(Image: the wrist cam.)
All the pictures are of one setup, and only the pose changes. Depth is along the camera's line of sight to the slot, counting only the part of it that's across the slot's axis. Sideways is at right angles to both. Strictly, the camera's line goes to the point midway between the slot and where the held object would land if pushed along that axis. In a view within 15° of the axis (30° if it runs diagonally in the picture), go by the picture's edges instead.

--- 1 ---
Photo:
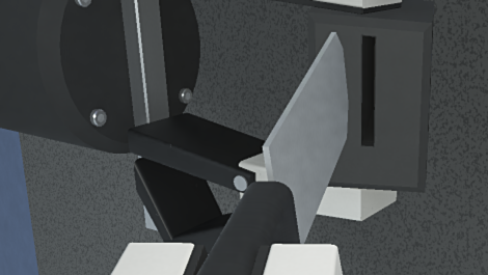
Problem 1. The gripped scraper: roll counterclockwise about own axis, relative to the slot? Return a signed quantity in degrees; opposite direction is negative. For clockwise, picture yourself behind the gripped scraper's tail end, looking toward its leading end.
5

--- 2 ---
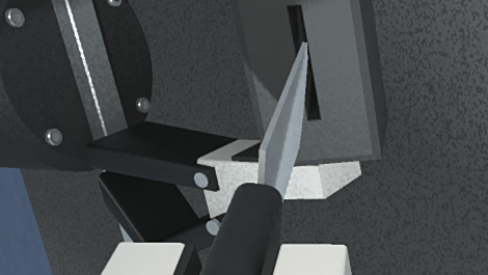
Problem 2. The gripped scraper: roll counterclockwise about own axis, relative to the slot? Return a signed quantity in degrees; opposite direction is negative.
-15

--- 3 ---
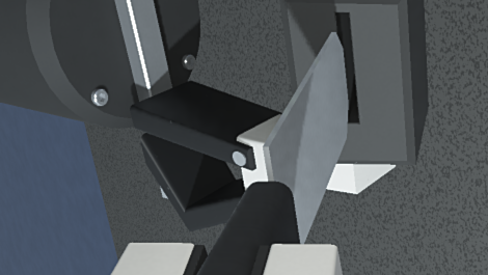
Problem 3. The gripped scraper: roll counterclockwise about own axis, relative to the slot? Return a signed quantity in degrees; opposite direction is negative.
0

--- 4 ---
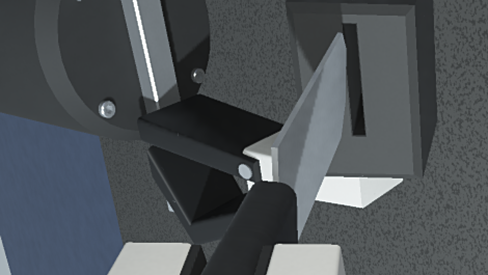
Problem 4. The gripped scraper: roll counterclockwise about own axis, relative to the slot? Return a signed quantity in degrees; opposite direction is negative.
-6

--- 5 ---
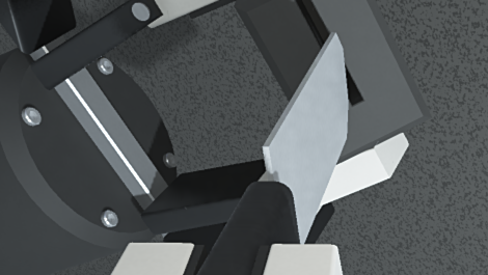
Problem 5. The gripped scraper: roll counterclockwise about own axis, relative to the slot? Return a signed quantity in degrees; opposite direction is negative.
-23

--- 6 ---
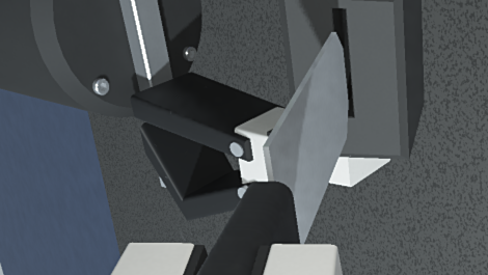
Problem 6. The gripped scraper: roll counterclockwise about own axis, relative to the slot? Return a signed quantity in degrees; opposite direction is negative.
1

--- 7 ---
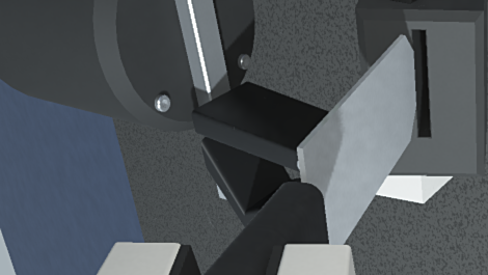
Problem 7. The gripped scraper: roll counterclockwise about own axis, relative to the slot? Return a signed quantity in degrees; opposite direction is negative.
0
